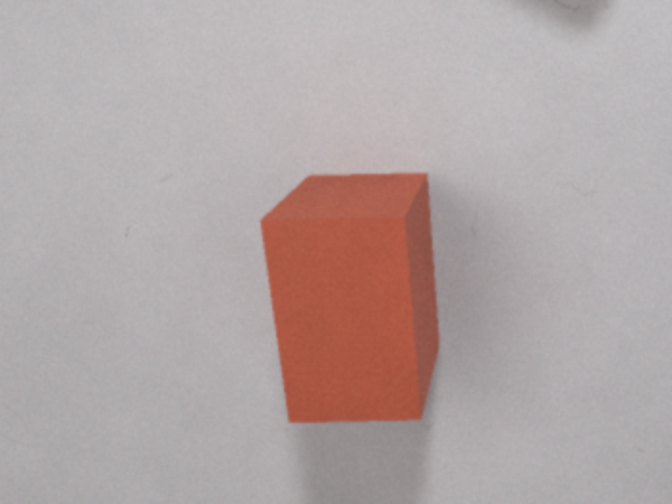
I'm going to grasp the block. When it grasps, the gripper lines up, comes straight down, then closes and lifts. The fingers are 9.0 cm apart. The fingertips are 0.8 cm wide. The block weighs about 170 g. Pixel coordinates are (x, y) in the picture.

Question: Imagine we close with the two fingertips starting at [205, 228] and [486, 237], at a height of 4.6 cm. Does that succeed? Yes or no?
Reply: Yes
